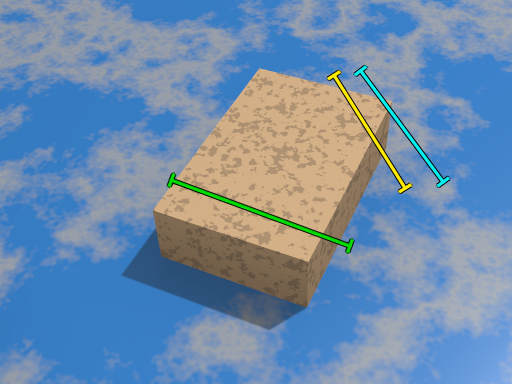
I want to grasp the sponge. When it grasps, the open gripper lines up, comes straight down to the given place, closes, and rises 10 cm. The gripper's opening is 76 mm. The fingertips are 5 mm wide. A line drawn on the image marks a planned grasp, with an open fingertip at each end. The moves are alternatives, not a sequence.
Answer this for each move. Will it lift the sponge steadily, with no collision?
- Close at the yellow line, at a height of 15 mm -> No
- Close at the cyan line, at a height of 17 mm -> No
